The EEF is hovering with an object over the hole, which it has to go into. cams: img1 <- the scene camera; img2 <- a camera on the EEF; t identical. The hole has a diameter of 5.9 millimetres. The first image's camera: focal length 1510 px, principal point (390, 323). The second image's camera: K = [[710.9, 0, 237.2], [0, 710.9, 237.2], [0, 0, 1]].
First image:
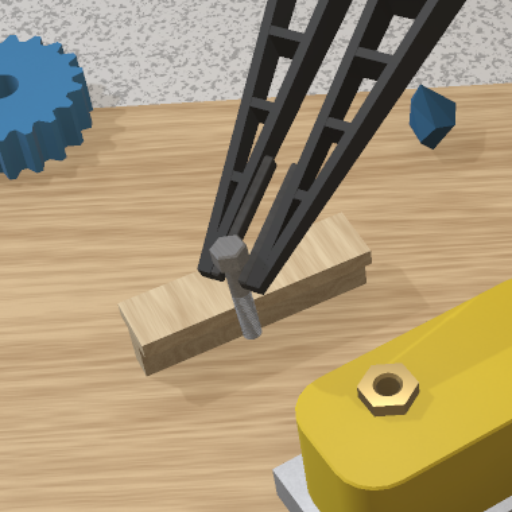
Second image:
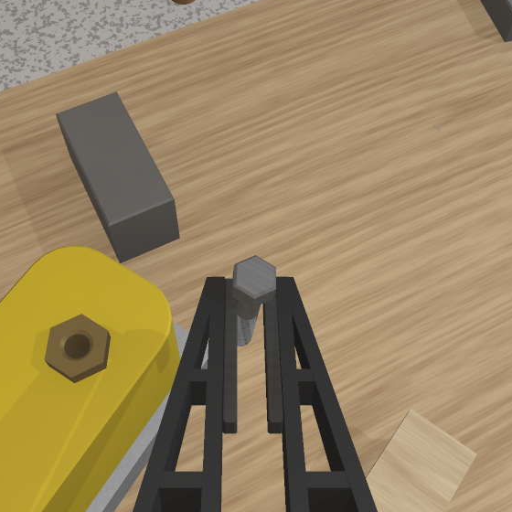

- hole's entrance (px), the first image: (387, 384)
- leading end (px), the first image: (252, 333)
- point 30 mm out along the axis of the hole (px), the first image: (380, 301)
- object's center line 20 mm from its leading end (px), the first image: (236, 276)
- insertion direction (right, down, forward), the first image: [0.06, 0.66, 0.74]
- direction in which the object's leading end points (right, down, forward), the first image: [0.13, 0.69, 0.72]
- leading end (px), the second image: (240, 336)
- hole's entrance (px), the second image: (76, 344)
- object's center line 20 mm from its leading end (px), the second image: (249, 298)
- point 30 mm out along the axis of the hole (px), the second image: (44, 287)
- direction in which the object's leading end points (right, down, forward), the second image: [-0.09, 0.49, 0.87]
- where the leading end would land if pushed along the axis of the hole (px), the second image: (240, 342)
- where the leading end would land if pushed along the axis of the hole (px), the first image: (254, 343)
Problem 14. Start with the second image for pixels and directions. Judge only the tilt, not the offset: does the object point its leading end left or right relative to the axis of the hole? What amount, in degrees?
5 degrees left
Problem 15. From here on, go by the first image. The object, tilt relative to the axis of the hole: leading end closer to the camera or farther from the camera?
closer
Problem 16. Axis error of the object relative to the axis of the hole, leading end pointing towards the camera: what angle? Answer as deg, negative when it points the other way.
+3
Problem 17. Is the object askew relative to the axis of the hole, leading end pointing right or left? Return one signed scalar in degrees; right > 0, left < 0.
+4
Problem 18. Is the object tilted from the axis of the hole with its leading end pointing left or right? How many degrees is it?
4 degrees right
